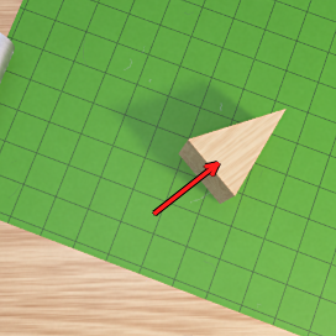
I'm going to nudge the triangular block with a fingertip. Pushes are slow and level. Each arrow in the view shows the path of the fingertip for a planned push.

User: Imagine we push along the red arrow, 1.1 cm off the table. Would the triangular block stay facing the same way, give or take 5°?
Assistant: Yes.
